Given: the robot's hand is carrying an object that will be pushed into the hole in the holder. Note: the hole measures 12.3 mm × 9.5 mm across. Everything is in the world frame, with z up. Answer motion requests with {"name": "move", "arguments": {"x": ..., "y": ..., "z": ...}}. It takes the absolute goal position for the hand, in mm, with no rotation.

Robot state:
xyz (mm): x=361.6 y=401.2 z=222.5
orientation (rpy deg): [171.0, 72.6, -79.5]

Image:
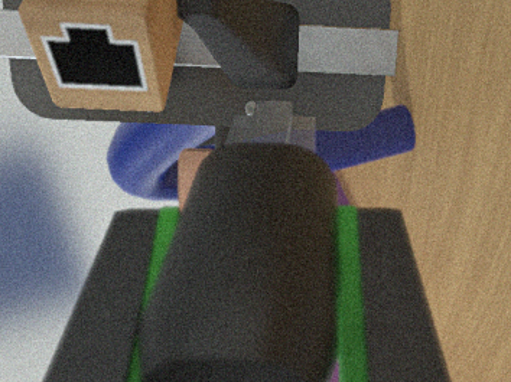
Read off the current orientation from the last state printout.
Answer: [171.0, 72.6, -79.5]
